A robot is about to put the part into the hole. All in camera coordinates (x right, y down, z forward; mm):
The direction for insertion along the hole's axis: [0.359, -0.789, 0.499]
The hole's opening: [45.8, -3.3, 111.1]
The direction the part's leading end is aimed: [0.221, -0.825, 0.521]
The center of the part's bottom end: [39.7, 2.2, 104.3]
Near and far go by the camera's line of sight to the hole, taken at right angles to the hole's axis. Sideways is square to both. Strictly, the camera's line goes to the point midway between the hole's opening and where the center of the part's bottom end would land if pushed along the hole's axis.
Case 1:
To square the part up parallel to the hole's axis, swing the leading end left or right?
Right
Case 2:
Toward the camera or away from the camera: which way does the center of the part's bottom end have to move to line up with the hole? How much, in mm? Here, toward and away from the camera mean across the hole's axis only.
Away, 3.3 mm
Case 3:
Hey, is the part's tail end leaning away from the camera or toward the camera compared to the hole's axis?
Away
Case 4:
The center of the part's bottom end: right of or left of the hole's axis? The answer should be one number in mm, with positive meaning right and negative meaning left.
-2.1
